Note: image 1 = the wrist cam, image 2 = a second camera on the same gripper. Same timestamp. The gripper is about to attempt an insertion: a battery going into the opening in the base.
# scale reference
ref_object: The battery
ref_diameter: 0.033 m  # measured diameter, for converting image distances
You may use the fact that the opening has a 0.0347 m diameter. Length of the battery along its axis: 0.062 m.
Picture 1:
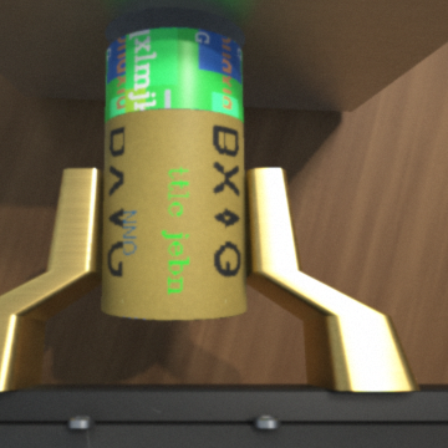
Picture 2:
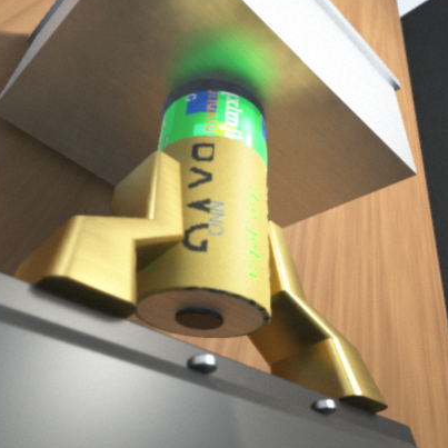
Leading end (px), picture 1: x=174, y=55
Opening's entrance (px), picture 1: x=175, y=40
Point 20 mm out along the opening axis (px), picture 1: x=171, y=118
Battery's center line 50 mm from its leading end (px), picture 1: x=174, y=261
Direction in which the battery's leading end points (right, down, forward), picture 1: [0.00, -0.99, 0.14]
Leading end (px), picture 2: x=213, y=128
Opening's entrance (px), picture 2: x=212, y=120
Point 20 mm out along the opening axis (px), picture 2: x=206, y=166
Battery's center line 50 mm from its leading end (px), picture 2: x=202, y=273
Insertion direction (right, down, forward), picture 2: [0.13, -0.75, 0.64]
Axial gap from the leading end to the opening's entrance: 4 mm
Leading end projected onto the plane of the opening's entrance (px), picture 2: x=214, y=119
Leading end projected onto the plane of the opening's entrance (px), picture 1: x=175, y=38
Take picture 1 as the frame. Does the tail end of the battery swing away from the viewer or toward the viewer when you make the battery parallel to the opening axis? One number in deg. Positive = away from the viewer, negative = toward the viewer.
0
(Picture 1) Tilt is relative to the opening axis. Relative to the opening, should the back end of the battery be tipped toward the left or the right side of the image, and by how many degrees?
Toward the left side, 3 degrees
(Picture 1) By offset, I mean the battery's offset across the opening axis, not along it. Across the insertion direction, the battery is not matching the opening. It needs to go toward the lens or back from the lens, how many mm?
Back from the lens, 1 mm.
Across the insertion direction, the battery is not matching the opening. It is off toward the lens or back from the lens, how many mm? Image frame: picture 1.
Toward the lens, 1 mm.
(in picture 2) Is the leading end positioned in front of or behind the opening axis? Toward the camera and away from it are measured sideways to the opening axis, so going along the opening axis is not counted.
In front
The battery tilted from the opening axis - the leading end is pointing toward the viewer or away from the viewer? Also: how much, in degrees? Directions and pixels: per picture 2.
Toward, 2 deg
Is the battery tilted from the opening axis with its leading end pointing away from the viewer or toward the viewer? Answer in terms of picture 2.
Toward
